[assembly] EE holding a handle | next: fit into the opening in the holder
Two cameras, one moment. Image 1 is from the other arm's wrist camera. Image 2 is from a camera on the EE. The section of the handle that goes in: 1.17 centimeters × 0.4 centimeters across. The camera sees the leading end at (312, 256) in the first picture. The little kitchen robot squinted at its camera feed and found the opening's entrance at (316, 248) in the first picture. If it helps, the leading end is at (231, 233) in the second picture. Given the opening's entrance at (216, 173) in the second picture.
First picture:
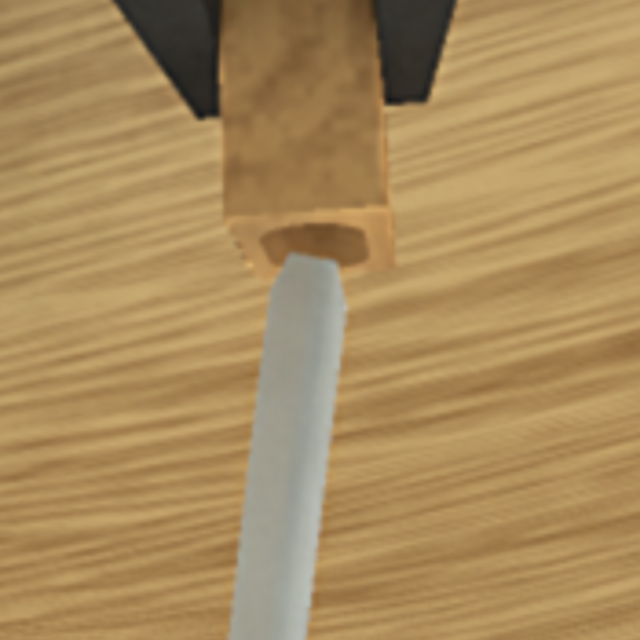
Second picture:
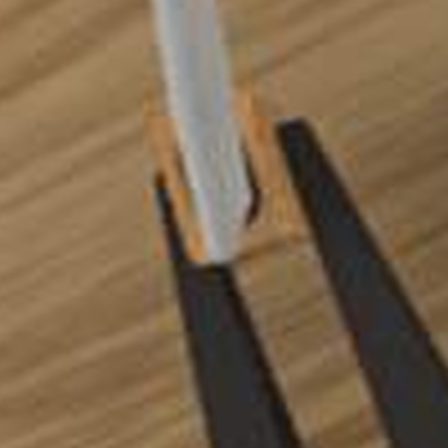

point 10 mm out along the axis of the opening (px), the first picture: (321, 344)

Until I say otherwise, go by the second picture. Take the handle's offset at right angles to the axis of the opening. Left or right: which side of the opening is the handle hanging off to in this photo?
right

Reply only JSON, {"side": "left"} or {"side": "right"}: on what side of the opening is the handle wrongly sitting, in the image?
{"side": "right"}
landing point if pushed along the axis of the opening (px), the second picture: (235, 233)
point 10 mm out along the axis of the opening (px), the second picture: (203, 170)

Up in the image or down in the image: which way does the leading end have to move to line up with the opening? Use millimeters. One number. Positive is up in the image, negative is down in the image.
+9

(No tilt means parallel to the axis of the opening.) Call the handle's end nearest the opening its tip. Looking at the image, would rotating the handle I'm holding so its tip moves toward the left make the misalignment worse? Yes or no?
Yes

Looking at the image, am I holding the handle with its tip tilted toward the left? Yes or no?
Yes
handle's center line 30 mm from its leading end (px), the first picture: (275, 562)

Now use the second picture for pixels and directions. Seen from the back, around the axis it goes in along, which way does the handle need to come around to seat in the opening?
Counterclockwise

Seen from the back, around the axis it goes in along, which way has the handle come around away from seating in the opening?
Clockwise

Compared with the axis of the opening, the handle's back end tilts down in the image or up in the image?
up
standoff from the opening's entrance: 3 mm
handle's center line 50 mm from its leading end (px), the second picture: (200, 87)
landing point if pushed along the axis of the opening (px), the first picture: (310, 223)

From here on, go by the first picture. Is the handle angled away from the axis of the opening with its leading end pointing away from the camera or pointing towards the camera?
towards

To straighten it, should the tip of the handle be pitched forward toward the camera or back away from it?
The tip should be pitched back away from the camera.

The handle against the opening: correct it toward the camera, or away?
away
